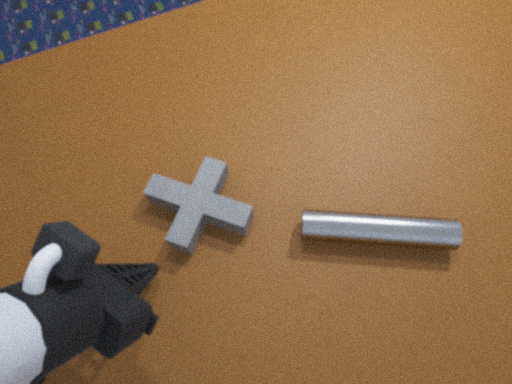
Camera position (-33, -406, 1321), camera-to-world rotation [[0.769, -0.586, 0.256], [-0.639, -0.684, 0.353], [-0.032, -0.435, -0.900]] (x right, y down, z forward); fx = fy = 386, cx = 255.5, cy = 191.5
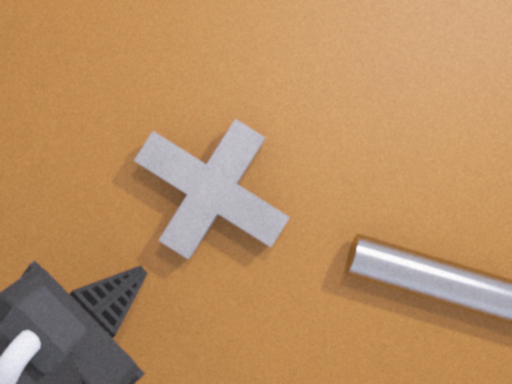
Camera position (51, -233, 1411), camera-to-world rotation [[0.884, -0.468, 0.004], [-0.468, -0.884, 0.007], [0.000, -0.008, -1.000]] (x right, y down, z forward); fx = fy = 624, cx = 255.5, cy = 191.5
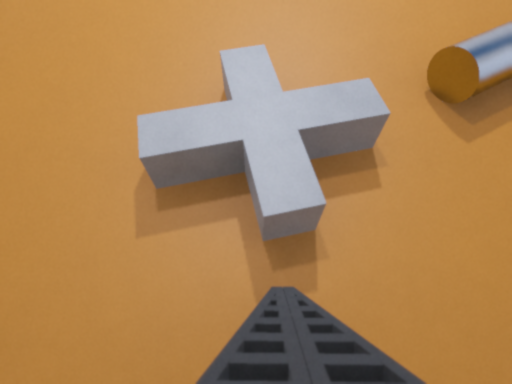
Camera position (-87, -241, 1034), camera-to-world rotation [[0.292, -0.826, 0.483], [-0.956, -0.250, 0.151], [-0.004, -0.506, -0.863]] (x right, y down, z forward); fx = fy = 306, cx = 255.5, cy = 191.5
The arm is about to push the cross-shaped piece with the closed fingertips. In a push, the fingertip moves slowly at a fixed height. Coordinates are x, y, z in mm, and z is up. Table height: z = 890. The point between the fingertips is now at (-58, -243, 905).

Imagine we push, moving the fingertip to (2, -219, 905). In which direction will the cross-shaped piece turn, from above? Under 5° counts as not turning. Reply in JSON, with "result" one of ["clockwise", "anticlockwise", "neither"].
{"result": "neither"}

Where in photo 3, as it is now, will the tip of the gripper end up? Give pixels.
(267, 165)

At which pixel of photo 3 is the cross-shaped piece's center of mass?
(263, 132)

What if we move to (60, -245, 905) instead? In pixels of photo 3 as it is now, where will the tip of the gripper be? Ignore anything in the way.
(336, 99)

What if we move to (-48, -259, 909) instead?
(326, 279)

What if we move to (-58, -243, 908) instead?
(282, 293)

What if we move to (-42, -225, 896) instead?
(254, 252)

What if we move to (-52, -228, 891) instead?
(252, 277)

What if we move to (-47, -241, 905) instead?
(285, 266)
